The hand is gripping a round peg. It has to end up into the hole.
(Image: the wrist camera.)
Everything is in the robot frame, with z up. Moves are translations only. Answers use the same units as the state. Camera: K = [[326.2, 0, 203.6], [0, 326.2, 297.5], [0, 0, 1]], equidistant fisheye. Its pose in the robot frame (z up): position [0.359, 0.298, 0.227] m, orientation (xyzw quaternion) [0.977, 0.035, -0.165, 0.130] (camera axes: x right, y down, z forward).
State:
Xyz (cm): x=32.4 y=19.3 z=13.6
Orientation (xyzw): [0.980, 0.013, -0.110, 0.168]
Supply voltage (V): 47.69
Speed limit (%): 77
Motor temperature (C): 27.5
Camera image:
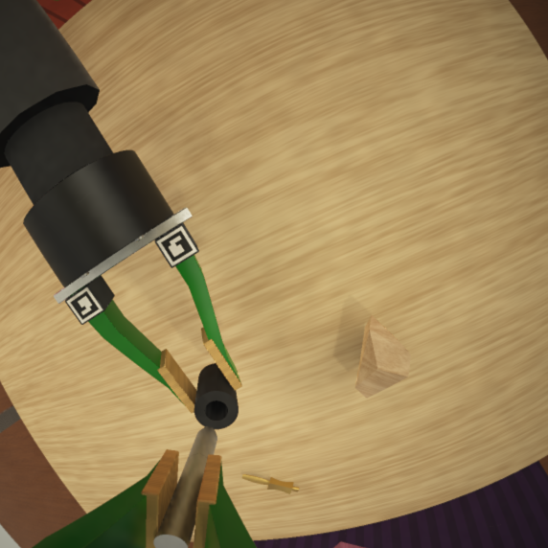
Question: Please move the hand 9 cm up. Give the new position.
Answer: x=32.4 y=19.3 z=22.6
